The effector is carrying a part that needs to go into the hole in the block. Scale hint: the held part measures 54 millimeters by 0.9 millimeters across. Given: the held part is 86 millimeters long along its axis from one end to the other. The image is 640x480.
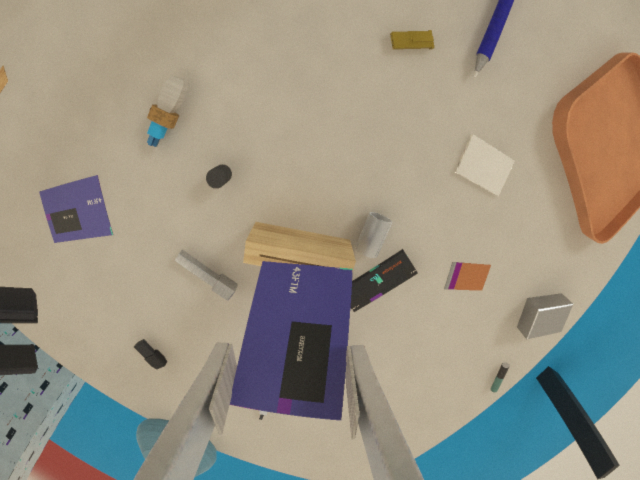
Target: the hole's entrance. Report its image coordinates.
[301, 263]
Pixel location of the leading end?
[306, 265]
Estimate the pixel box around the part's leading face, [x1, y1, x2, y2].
[264, 261, 350, 269]
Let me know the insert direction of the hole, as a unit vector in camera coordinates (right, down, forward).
[-0.01, -0.39, 0.92]
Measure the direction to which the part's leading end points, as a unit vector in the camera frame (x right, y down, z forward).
[0.11, -0.77, 0.62]
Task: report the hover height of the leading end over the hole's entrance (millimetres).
16 mm
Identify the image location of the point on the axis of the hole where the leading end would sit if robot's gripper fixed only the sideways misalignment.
[300, 275]
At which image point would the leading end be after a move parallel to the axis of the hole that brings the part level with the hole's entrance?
[307, 253]
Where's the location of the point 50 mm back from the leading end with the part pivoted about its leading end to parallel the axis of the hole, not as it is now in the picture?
[304, 316]
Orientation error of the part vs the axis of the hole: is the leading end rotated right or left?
right
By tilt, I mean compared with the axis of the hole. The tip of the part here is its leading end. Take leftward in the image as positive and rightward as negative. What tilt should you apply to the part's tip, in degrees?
5°
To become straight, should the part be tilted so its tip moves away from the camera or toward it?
It should be tilted so its tip moves away from the camera.
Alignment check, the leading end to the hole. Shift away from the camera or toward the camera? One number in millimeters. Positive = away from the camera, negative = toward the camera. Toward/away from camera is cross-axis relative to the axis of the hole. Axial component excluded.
7
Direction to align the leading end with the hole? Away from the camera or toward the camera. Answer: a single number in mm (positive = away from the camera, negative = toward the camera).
7
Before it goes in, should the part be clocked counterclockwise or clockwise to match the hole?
clockwise
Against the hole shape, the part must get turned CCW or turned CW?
CW
